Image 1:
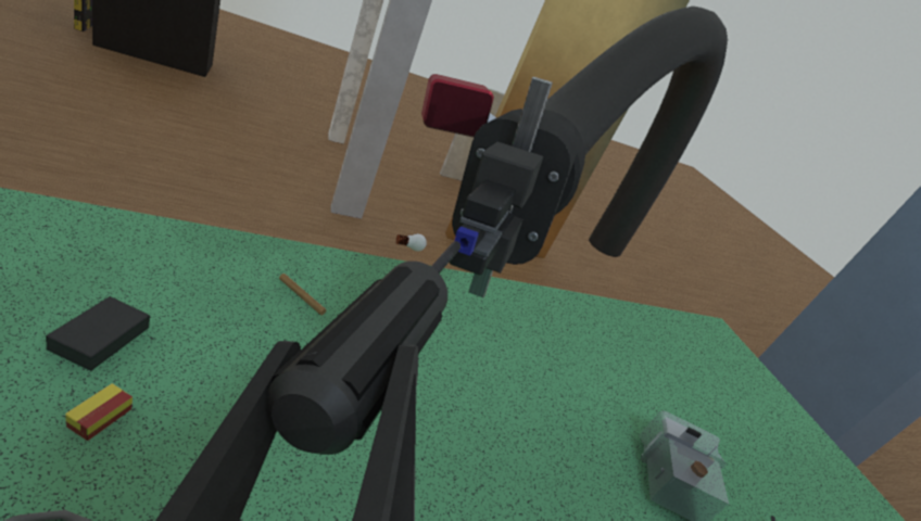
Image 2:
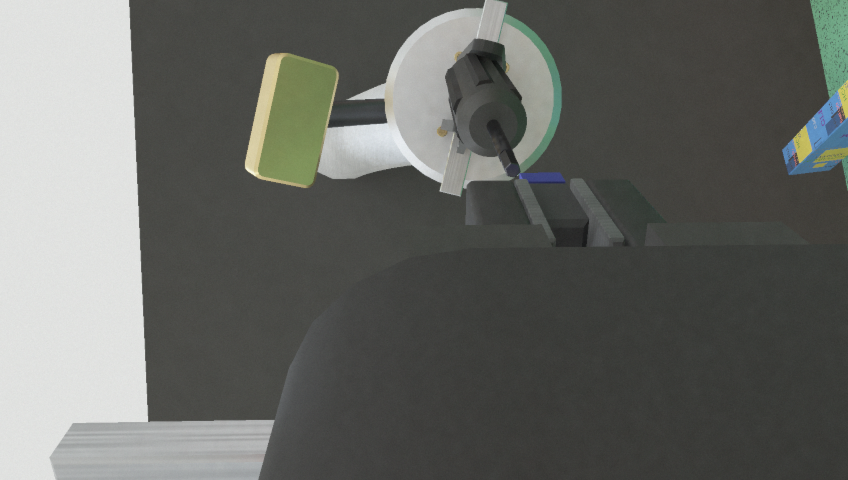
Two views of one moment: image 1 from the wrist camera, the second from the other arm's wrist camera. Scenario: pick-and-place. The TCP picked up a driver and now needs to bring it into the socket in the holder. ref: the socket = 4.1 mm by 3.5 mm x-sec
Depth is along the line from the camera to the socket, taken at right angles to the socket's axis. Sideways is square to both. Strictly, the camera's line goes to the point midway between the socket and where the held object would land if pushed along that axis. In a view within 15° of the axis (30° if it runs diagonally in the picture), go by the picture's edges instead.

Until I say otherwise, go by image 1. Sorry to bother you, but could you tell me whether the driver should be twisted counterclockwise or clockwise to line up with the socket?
Clockwise
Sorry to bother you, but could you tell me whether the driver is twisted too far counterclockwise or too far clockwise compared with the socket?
Counterclockwise
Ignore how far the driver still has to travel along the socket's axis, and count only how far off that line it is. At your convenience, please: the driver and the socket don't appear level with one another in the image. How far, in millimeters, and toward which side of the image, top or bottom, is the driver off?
Toward the top, 3.5 mm
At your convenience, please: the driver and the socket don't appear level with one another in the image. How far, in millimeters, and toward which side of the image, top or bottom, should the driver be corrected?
Toward the bottom, 3.5 mm
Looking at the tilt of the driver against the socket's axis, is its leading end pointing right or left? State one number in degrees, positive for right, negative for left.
0
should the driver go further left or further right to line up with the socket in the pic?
further left
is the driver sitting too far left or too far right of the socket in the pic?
too far right
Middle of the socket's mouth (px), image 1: (463, 243)
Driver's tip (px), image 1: (456, 245)
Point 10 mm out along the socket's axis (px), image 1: (456, 251)
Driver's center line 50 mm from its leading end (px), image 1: (405, 304)
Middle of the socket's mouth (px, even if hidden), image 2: (538, 190)
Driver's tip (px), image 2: (512, 170)
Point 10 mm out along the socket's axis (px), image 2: (530, 174)
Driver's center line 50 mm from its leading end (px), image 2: (488, 115)
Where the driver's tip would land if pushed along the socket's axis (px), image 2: (521, 189)
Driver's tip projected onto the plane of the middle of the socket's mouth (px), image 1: (465, 234)
